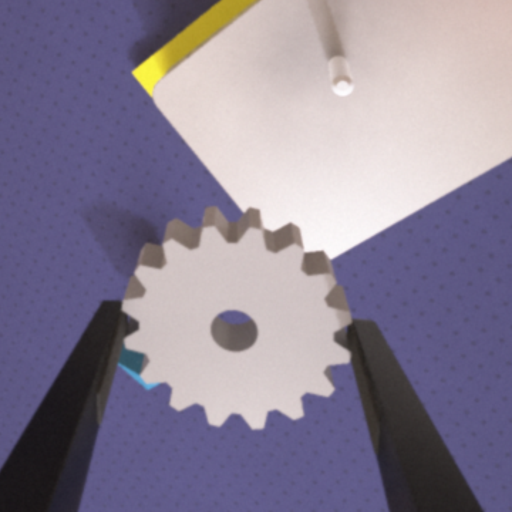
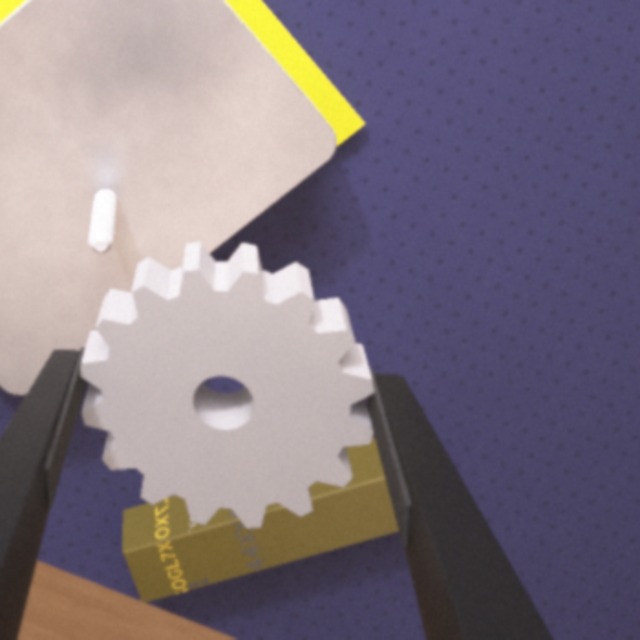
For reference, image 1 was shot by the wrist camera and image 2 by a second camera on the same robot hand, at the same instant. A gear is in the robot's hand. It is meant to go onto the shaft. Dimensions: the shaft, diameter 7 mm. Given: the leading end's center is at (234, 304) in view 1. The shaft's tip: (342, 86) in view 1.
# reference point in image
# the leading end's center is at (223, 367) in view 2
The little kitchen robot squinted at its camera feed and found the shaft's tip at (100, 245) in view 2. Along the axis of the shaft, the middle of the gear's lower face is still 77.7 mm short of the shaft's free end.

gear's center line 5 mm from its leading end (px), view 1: (234, 322)
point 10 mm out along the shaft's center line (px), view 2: (98, 265)
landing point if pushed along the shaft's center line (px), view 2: (189, 164)

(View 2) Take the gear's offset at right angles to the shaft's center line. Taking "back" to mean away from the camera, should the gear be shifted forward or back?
back

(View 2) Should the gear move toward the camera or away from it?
away

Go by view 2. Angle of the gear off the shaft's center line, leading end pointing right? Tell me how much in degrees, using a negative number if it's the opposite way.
7

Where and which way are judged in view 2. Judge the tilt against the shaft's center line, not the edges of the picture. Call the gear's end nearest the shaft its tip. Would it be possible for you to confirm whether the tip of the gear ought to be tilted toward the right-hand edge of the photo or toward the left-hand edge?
It ought to be tilted toward the left-hand edge.
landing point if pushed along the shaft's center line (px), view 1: (264, 147)
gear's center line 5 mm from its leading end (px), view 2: (223, 391)
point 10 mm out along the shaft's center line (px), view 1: (344, 96)

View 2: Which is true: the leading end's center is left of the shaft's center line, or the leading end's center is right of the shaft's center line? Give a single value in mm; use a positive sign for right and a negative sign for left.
25
